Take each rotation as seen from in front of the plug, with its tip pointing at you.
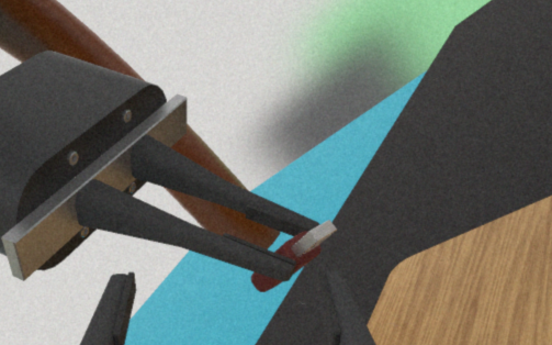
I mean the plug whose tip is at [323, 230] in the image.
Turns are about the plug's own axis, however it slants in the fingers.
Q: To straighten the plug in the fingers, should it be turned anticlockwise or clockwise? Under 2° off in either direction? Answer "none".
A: Anticlockwise
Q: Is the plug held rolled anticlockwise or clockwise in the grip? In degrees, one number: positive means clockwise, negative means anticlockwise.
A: 18
